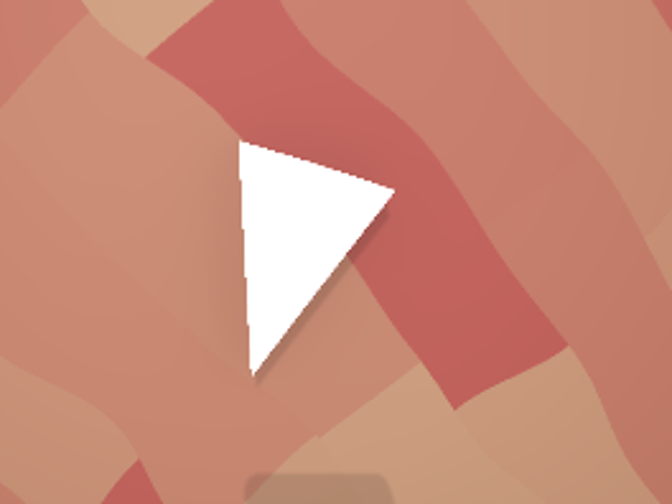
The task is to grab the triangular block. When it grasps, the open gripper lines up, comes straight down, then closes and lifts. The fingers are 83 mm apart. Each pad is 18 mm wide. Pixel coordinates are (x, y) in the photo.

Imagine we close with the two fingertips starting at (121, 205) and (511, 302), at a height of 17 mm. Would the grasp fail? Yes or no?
Yes
